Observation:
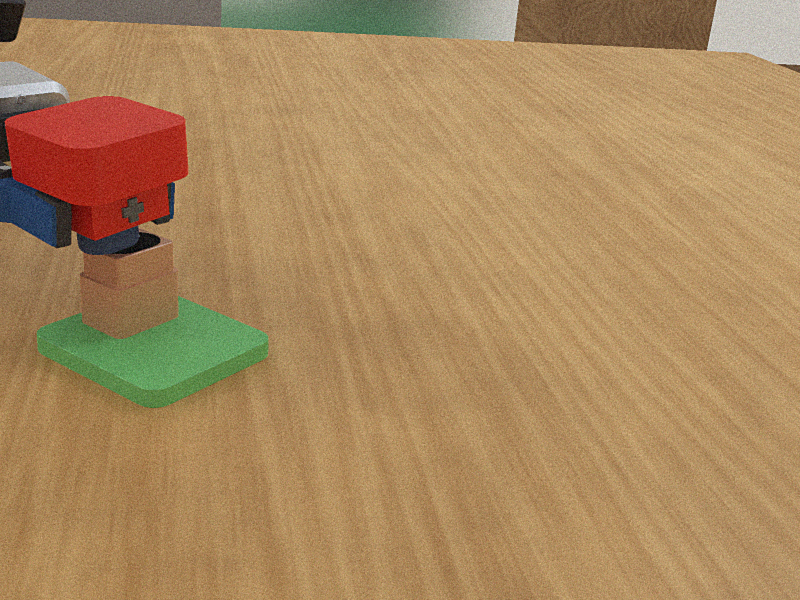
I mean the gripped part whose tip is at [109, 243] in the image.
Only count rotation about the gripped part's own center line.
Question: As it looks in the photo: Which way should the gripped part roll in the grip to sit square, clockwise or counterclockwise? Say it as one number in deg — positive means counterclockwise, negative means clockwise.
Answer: -3

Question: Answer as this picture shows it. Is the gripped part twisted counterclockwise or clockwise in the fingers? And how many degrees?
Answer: 3° counterclockwise

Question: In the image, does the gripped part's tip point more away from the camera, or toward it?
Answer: Away

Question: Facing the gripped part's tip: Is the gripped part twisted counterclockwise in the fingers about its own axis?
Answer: No
